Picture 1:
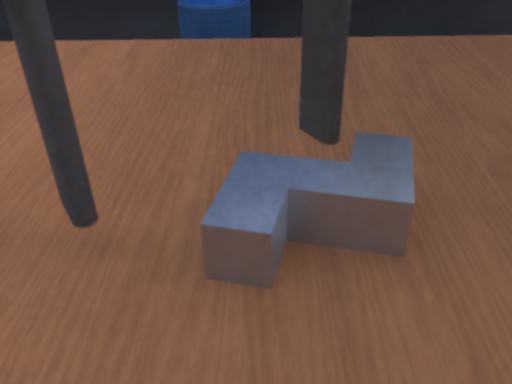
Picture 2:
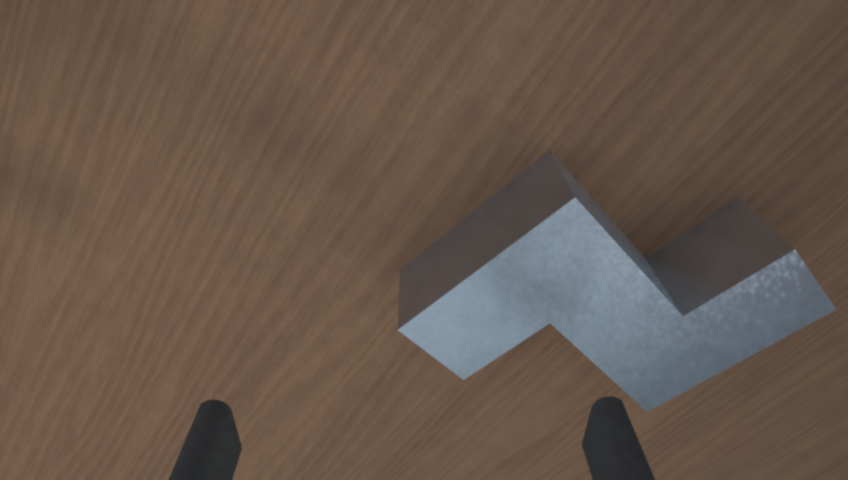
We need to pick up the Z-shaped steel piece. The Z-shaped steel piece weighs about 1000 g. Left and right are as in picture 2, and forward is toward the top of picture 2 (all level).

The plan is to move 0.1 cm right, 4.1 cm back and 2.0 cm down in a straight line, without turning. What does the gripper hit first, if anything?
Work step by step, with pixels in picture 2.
Path of the gripper's tip: (412, 425) to (416, 456)
Height above the table: 5.8 cm to 3.8 cm
Nothing is in the way.
Answer: Nothing
